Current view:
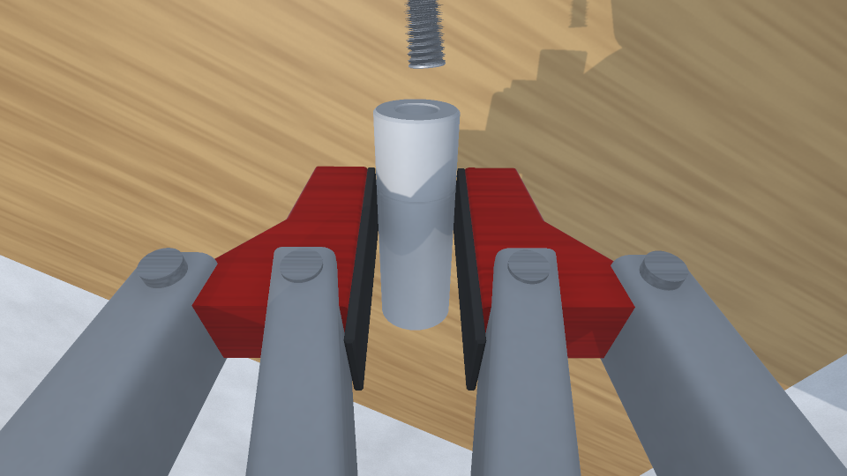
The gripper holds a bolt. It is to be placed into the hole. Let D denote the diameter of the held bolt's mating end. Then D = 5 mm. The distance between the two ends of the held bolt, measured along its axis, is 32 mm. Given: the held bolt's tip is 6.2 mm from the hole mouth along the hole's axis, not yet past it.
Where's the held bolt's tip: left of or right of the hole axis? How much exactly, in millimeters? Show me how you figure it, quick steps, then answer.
Tip at (427, 66), hole at (416, 108)
Gap along the axis ≈ 6.2 mm
Pushed straight in, it lands at (426, 114)
Its miss has a component of 9.5 px right
Scale that way ≈ 7.15 px/mm
Offset = 9.5 / 7.15 = 1.3 mm
Answer: 1.3 mm right
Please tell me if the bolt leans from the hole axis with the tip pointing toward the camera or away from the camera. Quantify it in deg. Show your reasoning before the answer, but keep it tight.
If it were straight, the bolt would be seen about 81° from end-on
It's seen about 83° from end-on
Its tail end leans 83 - 81 = 2° away from the camera, so its tip points toward the camera
Answer: 2° toward
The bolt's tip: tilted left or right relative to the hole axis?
right
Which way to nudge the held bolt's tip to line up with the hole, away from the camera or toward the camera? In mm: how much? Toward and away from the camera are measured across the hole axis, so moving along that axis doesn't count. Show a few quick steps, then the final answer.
Tip at (427, 66), hole at (416, 108)
Gap along the axis ≈ 6.2 mm
Pushed straight in, it lands at (426, 114)
Its miss has a component of 5.4 px toward the camera
Scale that way ≈ 1.89 px/mm
Offset = 5.4 / 1.89 = 2.9 mm
Answer: 2.9 mm away
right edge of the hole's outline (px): (438, 109)
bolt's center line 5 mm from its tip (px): (424, 23)
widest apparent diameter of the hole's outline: 43 px
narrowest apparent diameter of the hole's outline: 11 px
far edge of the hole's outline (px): (417, 103)
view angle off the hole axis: 76°
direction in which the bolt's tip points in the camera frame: [0.08, 0.88, 0.47]
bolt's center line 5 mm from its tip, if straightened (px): (427, 23)
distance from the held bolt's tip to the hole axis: 3.1 mm
